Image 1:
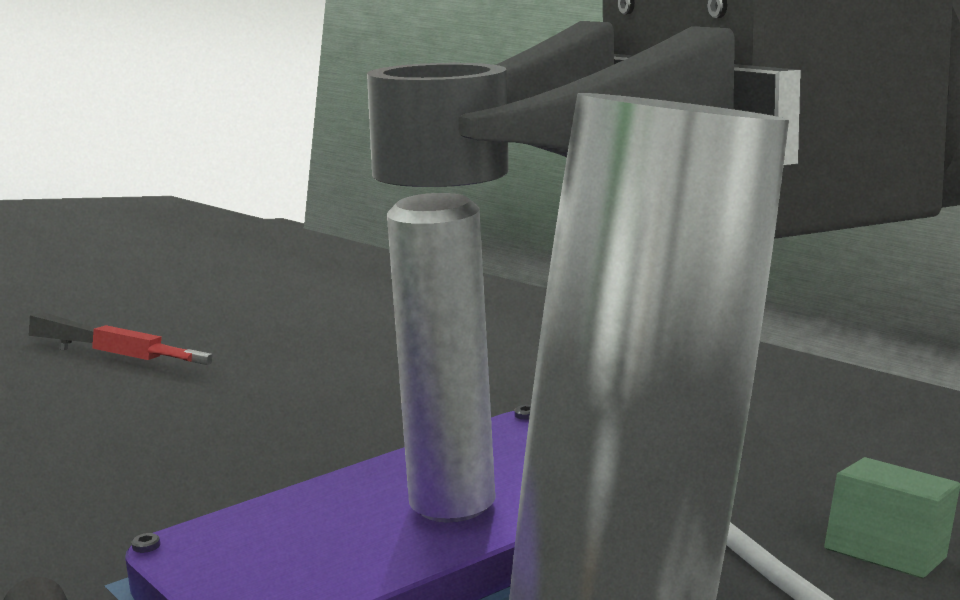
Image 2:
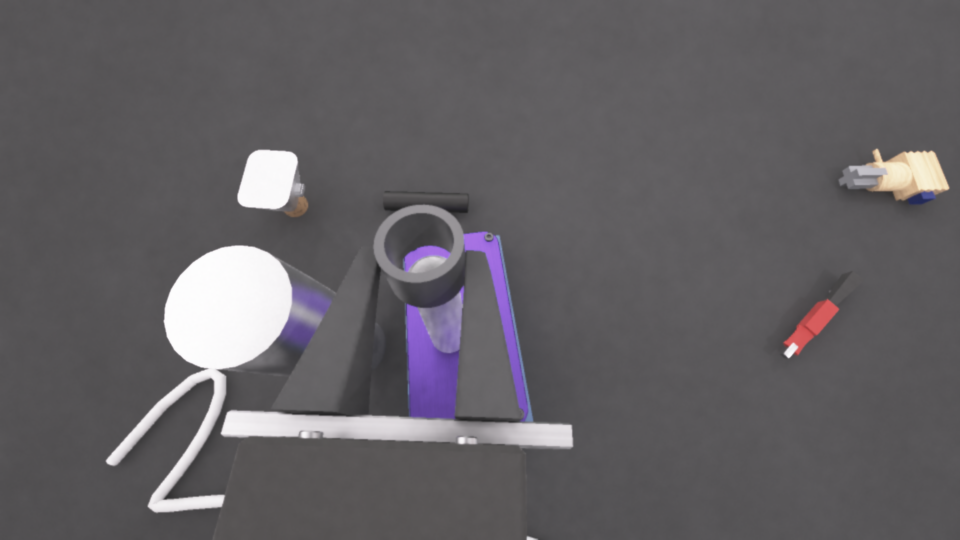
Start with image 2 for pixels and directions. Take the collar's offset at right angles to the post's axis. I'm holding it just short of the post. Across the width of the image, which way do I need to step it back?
To the right.
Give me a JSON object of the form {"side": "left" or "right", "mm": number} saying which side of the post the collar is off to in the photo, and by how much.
{"side": "left", "mm": 0.8}
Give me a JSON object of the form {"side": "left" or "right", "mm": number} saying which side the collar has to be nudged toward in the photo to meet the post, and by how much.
{"side": "right", "mm": 0.8}
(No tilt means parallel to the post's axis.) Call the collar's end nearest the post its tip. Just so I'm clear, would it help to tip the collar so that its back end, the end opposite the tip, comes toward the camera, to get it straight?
No
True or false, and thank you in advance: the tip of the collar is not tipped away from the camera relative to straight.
False
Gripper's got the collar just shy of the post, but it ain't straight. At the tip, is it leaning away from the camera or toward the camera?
Away
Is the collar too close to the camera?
Yes.
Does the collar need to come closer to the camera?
No.
